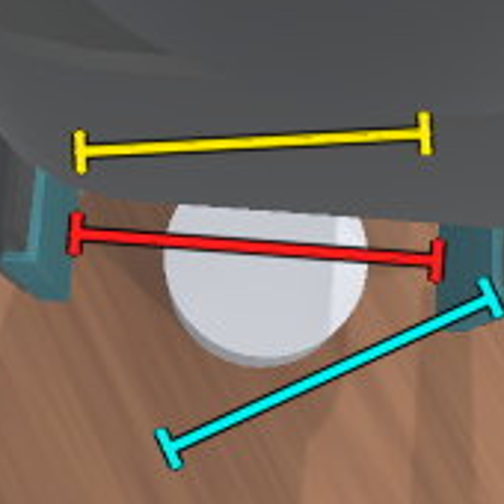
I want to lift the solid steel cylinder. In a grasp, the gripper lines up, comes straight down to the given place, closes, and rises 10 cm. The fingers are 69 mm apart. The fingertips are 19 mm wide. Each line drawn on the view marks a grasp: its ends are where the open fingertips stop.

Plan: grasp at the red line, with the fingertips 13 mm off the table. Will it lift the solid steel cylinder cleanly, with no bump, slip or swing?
Yes.
